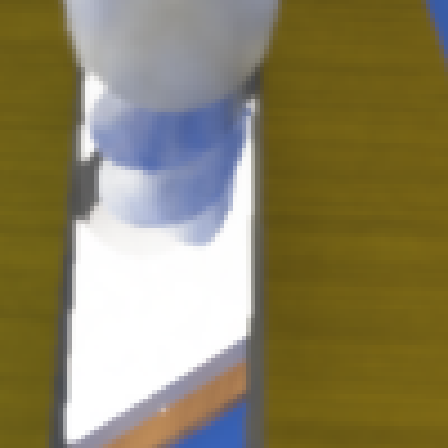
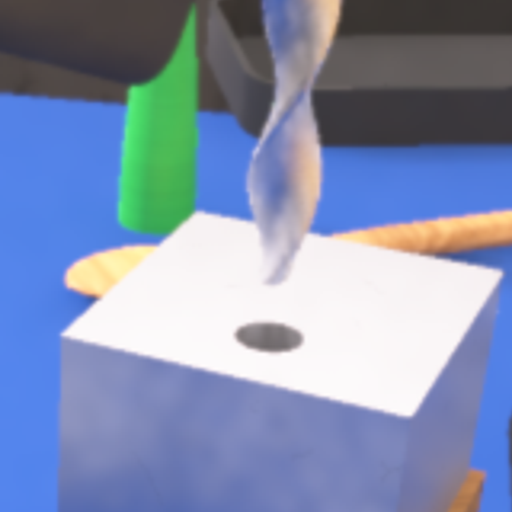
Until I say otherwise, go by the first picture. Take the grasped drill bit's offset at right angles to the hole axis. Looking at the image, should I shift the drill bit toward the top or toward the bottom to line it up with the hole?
Shift it toward the top of the image.
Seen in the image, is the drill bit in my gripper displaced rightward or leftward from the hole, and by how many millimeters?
Rightward, 1.9 mm
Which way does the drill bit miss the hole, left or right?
right
